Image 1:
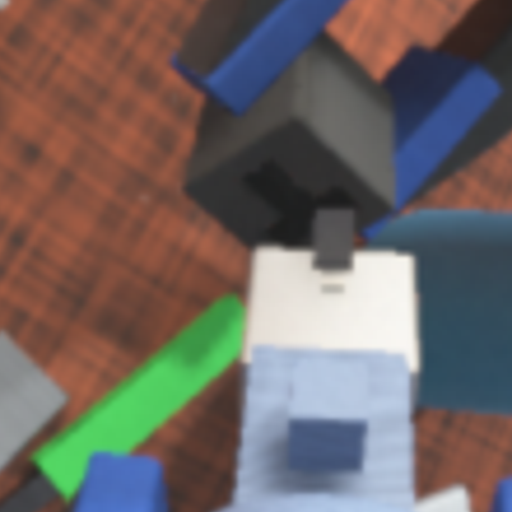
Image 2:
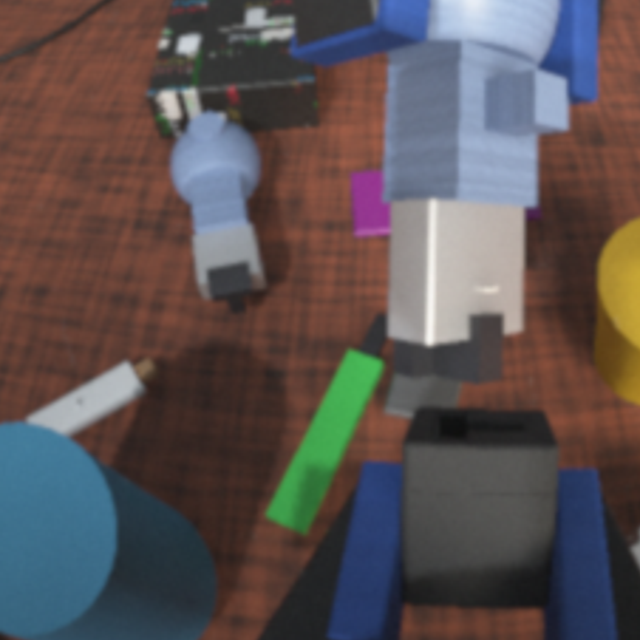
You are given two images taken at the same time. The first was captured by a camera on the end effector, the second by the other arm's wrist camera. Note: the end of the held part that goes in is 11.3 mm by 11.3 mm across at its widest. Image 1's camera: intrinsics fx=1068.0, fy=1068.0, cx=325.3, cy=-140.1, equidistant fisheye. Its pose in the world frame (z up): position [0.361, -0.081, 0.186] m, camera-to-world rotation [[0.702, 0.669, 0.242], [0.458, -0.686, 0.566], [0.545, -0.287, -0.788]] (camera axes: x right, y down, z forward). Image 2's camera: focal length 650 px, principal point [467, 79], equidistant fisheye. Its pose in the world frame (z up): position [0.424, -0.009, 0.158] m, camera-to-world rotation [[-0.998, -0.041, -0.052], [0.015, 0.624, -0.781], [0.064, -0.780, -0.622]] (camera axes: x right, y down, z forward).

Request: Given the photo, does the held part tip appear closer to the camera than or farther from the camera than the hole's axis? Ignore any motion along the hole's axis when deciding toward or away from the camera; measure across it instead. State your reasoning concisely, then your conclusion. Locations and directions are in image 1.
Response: Image 1: leading end at [333, 244], hole at [288, 202]
Image 2: leading end at [456, 375], hole at [480, 425]
Let g be the gap along the axis, d the offset away from image 1's camera, and s the offset to the right in image 1
s ≈ 5.6 mm
In image 1 it looks 4.4 mm out along the axis: 0.65 g + 0.76 d - 0.03 s = 4.4
In image 2 it looks 6.3 mm out along the axis: 0.96 g + 0.19 d - 0.21 s = 6.3
Solving: g = 7.9 mm, d = -0.8 mm
So: closer

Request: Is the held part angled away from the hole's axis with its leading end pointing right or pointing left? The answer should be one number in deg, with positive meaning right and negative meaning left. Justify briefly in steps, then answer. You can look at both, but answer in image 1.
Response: Leading end at [333, 244]
30 mm back along its center line: [325, 453]
If it were straight, that would be at [324, 452]
The difference has a component of 1.4 px right
At about 10.78 px/mm, that's 1.4 / 10.78 = 0.1 mm
Its rear end leans asin(0.1 / 30) = 0° that way
So: 0

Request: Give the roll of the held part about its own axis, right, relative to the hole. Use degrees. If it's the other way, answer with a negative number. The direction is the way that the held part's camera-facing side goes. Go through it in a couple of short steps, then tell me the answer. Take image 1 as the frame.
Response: Across its leading end, its midline runs from [286, 241] to [380, 245]
Matched to the hole, that would run from [297, 264] to [370, 222]
So it's rolled about 42° right
So: 42

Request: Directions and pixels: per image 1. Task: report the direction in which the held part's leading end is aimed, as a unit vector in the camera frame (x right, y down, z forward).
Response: [0.03, -0.38, 0.93]

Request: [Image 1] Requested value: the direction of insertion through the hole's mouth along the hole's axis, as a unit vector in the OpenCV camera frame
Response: [0.03, -0.37, 0.93]

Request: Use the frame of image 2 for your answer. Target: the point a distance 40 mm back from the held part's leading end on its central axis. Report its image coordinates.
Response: [463, 67]

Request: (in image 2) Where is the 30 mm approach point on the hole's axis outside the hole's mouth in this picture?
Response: [486, 207]

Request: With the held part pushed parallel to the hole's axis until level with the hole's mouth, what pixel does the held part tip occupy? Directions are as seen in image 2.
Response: [455, 434]

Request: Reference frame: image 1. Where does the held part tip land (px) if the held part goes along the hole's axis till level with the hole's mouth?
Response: [335, 200]

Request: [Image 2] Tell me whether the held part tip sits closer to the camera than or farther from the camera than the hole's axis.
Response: closer

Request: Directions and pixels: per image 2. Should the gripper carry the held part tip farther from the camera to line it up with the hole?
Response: yes

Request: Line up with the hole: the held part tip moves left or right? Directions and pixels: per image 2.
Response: right

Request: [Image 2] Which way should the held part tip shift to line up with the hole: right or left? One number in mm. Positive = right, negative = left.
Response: 3.3
